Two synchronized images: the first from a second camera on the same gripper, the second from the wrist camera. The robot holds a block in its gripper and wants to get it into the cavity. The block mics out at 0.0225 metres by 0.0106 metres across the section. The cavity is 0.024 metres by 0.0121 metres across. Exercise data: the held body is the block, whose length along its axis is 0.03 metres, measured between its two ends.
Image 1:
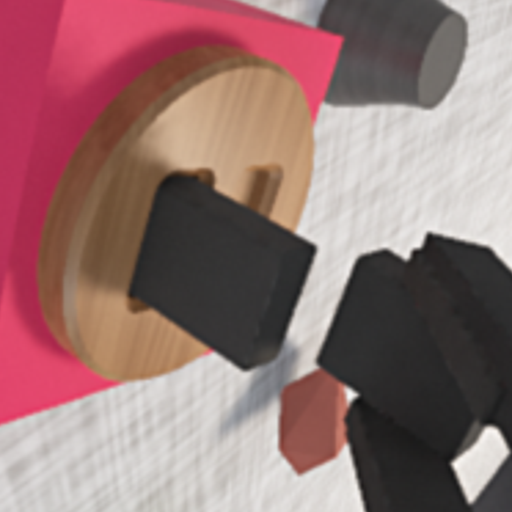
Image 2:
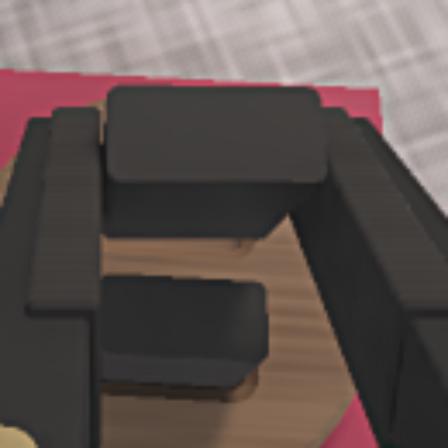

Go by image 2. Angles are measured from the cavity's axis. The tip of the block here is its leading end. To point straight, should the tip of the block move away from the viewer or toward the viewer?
toward

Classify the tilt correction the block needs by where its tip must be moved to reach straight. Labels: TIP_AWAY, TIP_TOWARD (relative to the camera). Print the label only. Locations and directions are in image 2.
TIP_TOWARD

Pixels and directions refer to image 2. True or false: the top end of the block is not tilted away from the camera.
True

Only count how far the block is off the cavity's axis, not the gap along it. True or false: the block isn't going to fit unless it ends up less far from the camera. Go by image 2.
False

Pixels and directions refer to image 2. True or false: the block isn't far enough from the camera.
True

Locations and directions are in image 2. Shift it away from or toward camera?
Away

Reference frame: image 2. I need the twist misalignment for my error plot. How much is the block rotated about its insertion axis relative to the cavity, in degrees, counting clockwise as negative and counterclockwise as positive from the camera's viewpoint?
3°

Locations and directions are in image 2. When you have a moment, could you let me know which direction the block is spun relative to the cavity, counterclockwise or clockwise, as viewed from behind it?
Counterclockwise

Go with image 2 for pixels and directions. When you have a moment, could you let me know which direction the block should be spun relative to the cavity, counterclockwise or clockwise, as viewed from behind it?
Clockwise

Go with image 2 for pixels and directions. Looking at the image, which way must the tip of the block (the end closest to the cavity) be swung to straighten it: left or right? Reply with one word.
right
